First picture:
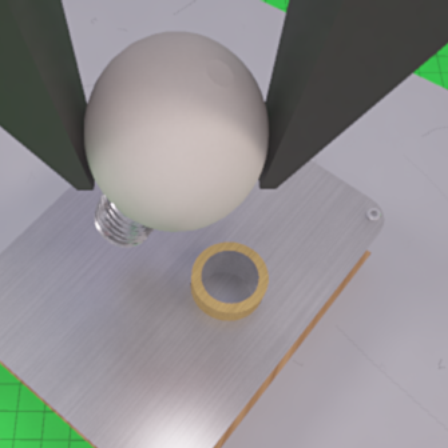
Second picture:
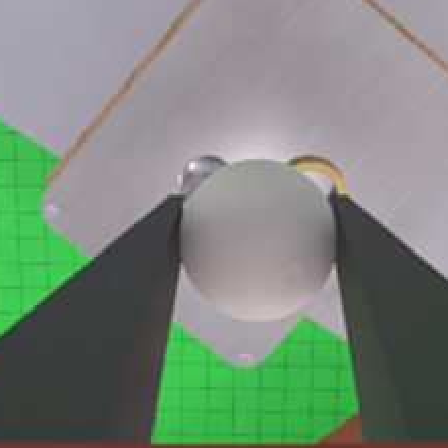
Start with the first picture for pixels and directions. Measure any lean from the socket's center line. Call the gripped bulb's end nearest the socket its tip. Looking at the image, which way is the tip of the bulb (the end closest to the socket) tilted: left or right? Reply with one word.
left
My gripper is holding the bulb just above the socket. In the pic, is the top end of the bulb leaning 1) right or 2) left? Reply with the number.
1
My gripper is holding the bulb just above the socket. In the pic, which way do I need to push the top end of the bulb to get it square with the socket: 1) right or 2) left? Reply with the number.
2
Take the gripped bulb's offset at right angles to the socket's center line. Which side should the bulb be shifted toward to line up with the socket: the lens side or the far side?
the lens side
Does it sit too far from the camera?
Yes.
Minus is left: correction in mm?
32.2 mm
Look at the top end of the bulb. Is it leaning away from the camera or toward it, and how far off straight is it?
Toward the camera, 2 degrees
